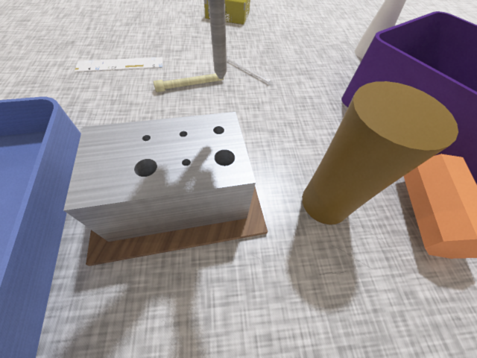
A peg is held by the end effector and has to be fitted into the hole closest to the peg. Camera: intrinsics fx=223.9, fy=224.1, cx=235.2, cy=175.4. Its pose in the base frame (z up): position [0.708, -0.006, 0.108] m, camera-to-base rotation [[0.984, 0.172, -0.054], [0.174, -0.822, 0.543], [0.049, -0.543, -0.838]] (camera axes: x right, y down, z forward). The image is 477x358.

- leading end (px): (221, 77)
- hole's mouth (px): (218, 130)
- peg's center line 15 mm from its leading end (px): (218, 37)
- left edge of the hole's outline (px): (213, 130)
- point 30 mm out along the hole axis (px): (217, 73)
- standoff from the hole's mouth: 27 mm
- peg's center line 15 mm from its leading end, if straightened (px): (220, 37)
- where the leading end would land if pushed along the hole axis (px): (221, 126)
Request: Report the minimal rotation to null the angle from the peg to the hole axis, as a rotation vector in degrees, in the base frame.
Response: [1, 3, 0]
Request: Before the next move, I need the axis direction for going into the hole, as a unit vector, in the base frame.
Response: [0.00, 0.00, -1.00]
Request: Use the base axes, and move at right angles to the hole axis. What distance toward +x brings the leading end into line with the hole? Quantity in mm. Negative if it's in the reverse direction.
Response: -1
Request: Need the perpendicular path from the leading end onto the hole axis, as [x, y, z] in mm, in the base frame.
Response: [-0.7, -2.8, 0.0]
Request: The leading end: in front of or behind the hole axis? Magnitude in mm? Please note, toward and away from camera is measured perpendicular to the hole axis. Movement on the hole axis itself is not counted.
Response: behind, 3 mm
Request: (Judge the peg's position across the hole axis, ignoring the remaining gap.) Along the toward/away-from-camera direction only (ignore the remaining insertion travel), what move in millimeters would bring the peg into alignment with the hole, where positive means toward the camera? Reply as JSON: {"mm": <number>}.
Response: {"mm": 3}
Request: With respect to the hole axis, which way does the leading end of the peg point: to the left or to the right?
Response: right
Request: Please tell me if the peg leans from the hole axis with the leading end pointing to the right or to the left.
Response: right
